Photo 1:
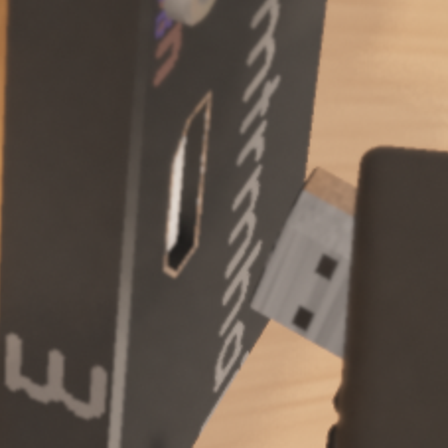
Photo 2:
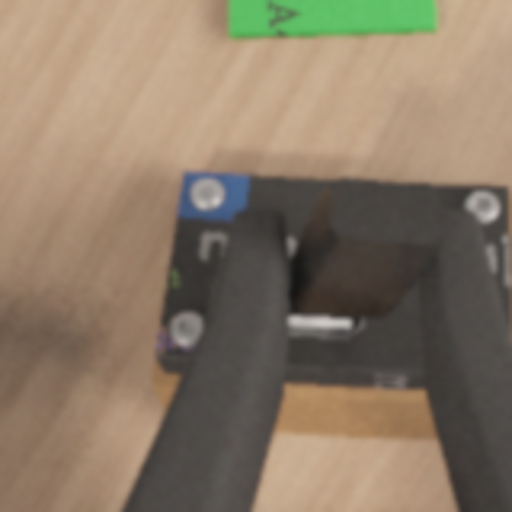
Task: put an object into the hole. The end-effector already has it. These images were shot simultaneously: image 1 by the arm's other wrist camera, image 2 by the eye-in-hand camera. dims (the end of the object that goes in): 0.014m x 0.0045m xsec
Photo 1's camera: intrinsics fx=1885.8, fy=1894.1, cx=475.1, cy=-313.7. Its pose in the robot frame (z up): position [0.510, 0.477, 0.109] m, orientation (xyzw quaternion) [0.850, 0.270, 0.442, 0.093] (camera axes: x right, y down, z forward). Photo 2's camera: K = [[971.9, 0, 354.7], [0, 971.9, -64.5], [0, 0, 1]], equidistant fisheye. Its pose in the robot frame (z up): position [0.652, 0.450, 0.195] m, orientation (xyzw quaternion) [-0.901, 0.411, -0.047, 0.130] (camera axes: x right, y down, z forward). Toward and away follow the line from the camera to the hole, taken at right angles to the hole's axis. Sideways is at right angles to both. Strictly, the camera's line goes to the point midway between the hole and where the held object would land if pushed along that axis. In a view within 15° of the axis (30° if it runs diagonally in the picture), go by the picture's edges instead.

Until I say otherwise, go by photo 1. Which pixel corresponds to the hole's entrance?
(185, 193)

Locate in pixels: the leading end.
(277, 244)

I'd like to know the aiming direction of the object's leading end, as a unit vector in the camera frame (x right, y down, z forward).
[-0.88, -0.45, 0.12]

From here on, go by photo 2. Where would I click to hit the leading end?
(327, 306)

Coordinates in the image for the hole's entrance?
(318, 320)

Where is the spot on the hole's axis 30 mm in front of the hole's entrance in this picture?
(311, 253)

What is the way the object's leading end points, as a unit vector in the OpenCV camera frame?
[-0.23, 0.65, 0.73]

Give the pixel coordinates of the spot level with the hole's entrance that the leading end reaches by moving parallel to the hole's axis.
(328, 321)

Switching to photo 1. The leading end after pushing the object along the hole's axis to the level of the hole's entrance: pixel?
(184, 211)

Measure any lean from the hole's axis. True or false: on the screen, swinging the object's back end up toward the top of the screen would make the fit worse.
False

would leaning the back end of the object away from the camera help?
no

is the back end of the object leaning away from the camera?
yes

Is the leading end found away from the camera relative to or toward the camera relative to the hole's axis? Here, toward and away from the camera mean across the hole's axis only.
Away

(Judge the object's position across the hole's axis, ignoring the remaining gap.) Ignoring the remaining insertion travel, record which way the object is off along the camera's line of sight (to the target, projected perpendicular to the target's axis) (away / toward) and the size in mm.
Away, 1.2 mm

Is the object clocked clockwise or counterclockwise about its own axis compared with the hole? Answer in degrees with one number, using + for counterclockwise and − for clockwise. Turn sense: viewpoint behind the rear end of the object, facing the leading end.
3

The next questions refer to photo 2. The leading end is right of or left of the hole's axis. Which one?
Right

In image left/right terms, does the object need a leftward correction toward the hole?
Yes

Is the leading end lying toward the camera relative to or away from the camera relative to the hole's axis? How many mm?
Toward, 0.3 mm
